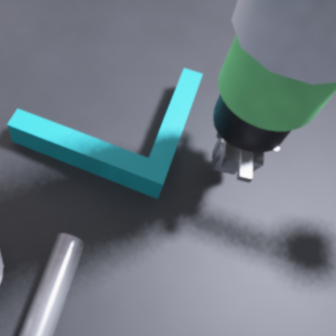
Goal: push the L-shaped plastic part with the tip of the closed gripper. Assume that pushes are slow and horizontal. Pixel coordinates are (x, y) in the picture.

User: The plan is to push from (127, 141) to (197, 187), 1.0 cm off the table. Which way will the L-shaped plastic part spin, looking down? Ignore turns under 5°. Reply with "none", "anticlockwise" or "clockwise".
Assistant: none

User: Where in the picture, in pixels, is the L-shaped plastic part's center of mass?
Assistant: (125, 139)

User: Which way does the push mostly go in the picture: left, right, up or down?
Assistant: right
